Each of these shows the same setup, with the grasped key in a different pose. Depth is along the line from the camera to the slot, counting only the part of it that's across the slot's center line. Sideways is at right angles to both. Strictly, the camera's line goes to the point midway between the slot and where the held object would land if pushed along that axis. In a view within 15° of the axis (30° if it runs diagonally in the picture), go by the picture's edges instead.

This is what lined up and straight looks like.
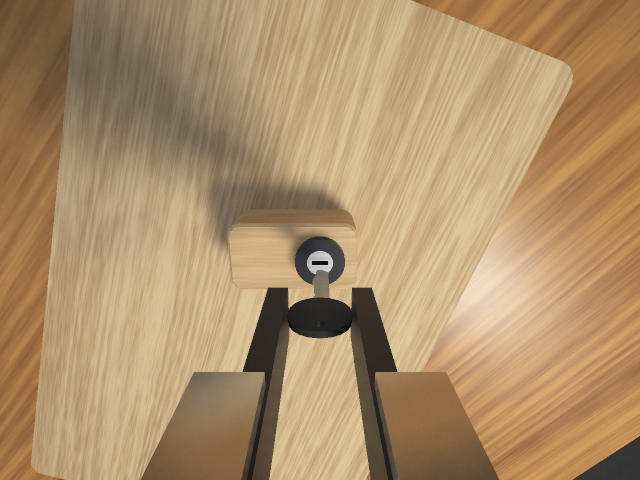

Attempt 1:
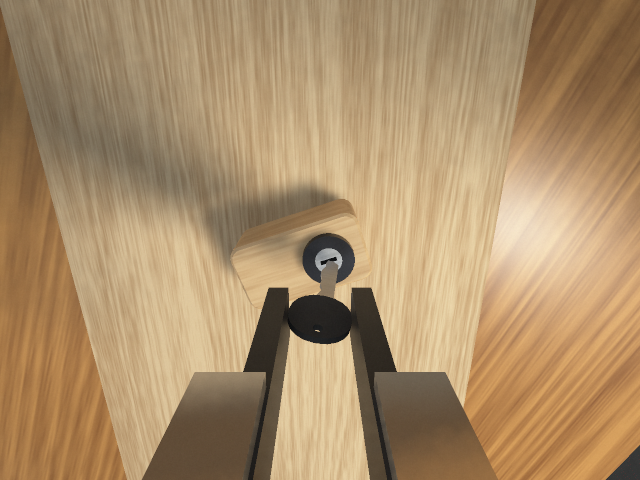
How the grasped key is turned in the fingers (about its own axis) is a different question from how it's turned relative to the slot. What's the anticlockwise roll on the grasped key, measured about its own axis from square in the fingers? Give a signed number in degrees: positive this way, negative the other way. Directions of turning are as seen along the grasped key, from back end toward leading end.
-8
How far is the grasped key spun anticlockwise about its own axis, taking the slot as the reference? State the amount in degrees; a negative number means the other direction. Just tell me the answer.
-27
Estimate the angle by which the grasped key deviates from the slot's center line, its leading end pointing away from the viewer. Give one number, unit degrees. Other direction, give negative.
-6
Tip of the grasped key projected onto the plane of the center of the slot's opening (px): [330, 258]
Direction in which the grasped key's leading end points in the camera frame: [0.12, -0.45, 0.88]
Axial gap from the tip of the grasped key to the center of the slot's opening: 5.4 mm

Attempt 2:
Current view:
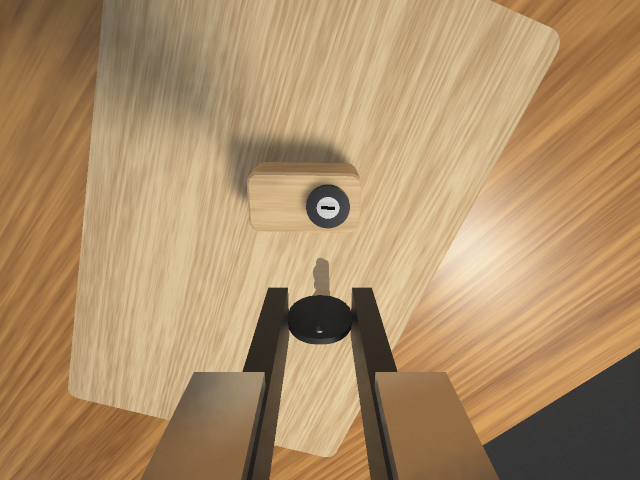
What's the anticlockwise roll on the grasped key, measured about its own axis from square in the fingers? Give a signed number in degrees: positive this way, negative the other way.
0
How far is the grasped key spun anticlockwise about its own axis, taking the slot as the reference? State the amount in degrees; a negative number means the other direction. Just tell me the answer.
1
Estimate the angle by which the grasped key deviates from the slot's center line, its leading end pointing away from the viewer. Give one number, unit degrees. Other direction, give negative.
-6
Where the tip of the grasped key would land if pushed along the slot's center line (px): [320, 224]
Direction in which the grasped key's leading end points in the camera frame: [0.00, -0.49, 0.87]
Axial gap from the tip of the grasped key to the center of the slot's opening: 52.8 mm

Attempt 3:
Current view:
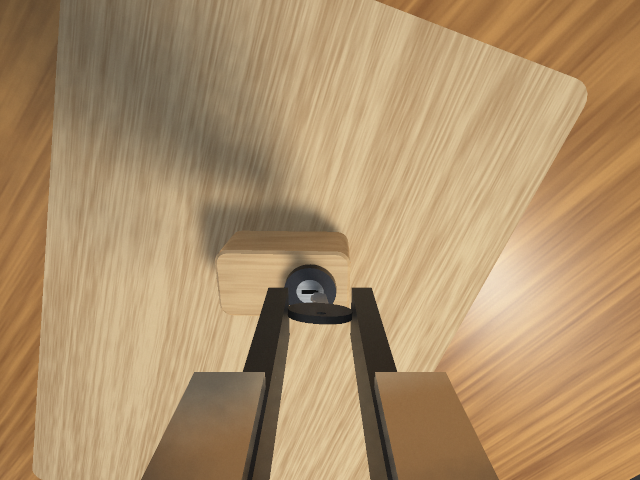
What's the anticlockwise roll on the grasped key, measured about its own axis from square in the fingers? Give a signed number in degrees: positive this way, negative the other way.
-3
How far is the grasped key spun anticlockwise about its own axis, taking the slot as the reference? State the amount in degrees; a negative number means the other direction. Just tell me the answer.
-3
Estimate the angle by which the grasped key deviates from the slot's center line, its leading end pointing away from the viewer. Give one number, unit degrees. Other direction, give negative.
20
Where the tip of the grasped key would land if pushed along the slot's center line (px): [317, 293]
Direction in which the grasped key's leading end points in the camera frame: [-0.03, -0.01, 1.00]
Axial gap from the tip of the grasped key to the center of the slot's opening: 1.1 mm

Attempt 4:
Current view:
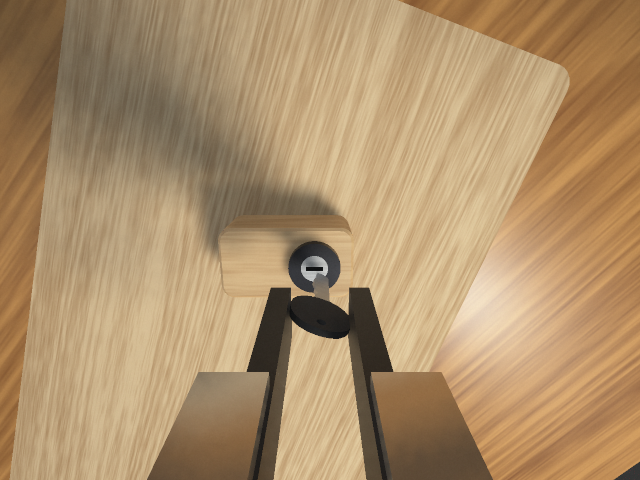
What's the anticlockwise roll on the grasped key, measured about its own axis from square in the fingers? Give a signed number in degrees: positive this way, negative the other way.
-19
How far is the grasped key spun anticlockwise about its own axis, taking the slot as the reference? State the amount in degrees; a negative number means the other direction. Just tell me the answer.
-19
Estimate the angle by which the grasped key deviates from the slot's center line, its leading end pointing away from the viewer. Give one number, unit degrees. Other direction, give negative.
0
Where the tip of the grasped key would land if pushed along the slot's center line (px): [319, 272]
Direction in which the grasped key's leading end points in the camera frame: [0.00, -0.28, 0.96]
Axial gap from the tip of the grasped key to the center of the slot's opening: 3.5 mm

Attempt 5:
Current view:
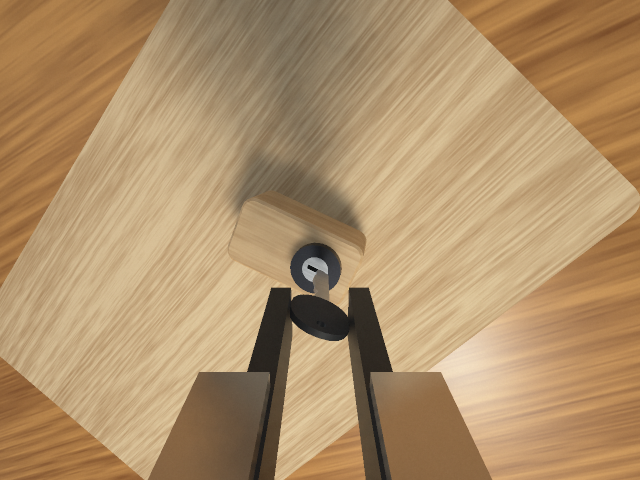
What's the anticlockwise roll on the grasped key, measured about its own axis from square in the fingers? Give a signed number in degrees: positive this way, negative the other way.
-22
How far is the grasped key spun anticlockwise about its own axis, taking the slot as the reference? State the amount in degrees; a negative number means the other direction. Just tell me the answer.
1
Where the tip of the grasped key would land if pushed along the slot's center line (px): [321, 267]
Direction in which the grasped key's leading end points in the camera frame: [0.00, -0.33, 0.95]
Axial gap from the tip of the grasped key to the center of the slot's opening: 6.5 mm

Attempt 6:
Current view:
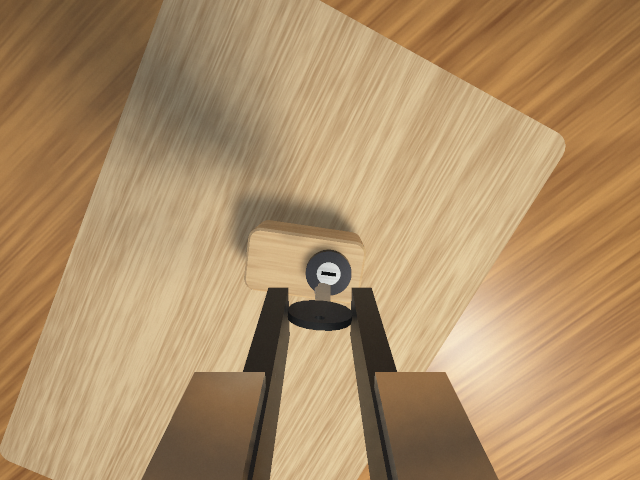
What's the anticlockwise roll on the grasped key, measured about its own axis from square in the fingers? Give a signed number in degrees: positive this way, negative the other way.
-4
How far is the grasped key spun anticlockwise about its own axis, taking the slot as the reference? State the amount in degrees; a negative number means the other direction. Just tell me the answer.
4
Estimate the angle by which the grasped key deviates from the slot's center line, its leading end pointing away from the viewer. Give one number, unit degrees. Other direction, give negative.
3
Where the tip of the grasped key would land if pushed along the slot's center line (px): [322, 269]
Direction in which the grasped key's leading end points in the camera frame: [0.03, -0.15, 0.99]
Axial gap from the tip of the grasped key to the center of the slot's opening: 28.4 mm
